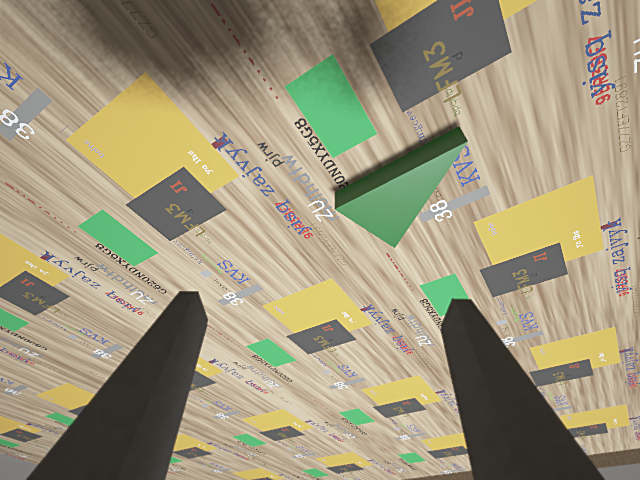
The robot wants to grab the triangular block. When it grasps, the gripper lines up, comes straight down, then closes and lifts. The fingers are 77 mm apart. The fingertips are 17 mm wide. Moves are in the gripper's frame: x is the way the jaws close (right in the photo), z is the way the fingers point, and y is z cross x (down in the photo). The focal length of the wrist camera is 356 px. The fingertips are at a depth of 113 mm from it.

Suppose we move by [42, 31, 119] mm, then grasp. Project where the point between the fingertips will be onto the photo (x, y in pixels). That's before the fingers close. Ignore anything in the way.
[394, 184]

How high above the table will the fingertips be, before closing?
5 mm

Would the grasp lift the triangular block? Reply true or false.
true
